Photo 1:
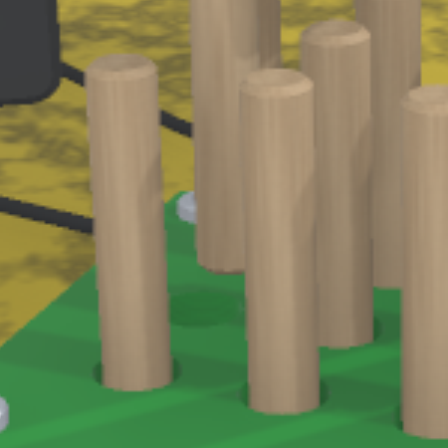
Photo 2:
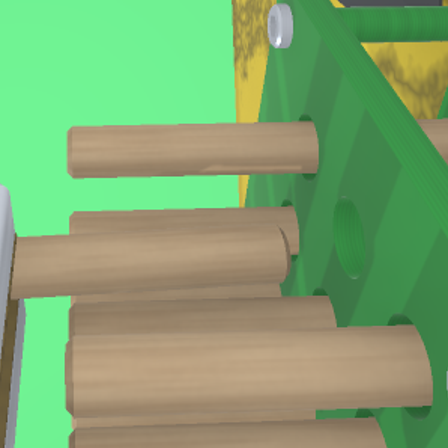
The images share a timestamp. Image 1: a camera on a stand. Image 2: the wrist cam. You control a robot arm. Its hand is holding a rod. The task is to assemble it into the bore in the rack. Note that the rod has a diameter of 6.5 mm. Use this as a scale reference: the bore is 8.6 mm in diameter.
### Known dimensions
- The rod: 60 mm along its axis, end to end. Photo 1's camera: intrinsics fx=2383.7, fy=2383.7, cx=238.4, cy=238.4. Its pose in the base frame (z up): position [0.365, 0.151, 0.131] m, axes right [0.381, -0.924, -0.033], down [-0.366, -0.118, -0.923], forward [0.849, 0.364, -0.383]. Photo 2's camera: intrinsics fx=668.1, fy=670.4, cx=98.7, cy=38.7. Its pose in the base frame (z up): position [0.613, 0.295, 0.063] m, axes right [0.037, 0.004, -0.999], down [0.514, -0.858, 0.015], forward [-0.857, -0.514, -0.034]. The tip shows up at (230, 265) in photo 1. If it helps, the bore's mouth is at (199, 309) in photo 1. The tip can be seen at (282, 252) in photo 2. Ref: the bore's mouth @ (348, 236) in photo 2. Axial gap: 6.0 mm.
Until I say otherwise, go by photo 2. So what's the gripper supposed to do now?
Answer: Move the rod 1.4 mm up in the image and 4.5 mm towards the camera. Then push it straight in.

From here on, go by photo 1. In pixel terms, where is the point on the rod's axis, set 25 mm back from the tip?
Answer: (224, 16)

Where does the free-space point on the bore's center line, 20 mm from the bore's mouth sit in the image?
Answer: (191, 119)

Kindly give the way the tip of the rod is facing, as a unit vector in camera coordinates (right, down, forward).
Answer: [0.02, 0.94, 0.35]

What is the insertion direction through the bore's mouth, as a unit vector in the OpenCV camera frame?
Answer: [0.03, 0.92, 0.38]

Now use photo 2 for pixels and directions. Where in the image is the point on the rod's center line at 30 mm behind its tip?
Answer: (18, 267)

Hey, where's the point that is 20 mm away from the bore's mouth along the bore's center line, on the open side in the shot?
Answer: (164, 241)

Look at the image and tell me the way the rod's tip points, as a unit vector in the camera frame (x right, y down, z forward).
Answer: [1.00, -0.03, 0.07]

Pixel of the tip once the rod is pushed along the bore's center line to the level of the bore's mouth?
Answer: (335, 250)

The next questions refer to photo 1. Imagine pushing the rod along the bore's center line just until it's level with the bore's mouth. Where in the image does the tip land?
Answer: (232, 322)

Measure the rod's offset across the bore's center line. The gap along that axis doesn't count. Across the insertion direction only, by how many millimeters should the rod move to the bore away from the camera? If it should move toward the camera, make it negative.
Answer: +3.4 mm

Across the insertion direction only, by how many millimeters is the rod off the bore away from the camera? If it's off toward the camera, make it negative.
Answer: -3.4 mm
